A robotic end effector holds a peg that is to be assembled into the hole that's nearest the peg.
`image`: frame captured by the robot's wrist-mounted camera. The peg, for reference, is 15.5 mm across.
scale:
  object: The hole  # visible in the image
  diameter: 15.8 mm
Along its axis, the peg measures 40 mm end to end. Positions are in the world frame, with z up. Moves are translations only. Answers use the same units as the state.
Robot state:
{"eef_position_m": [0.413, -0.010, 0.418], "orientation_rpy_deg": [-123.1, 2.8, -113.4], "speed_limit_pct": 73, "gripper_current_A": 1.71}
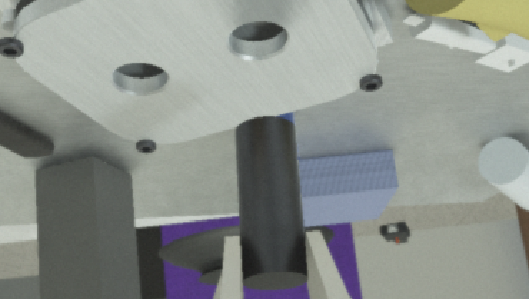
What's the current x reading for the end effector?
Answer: 0.413 m
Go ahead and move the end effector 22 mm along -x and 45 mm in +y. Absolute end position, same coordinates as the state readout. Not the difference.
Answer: [0.391, 0.035, 0.418]
